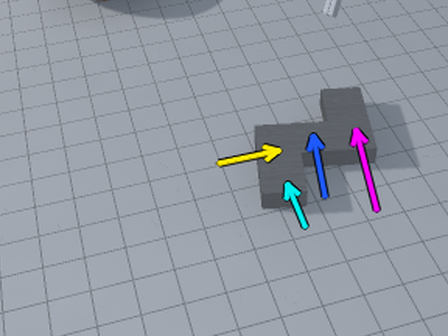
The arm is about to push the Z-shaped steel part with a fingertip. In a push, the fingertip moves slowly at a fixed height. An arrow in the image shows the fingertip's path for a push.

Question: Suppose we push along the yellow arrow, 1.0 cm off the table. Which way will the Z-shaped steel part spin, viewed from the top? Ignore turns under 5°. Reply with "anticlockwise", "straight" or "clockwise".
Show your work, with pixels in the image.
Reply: The push goes from [219, 163] to [278, 150].
In the image, it goes mostly right.
The center of mass is at [314, 144].
The push's line passes through the center of mass.
Pushing right, through the center of mass, slides it with almost no turn.
Answer: straight
